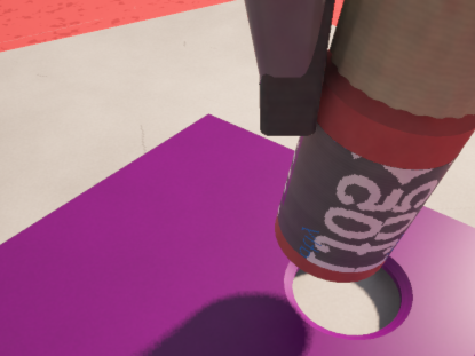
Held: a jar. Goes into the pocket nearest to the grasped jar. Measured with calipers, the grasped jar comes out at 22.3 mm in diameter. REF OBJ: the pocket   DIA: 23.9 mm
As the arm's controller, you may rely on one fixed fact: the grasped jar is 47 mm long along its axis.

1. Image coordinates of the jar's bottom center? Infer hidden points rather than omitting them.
[328, 241]

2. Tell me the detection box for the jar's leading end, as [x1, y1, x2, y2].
[282, 207, 372, 279]

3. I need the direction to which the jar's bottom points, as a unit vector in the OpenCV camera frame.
[-0.14, 0.57, 0.81]

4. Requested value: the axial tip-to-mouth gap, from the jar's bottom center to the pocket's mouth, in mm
12.7

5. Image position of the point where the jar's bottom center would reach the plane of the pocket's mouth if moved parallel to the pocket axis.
[319, 281]

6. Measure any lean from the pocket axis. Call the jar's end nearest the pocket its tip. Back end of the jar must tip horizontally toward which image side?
Left

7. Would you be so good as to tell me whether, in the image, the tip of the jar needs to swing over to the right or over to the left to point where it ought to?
It needs to swing 9° over to the right.

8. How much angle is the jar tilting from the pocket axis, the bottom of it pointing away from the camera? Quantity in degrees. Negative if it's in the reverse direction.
2

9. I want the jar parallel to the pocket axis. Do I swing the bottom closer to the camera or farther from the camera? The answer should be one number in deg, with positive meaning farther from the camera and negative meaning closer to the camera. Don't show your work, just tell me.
-2

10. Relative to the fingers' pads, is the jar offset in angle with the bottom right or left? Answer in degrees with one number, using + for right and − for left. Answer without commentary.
-8
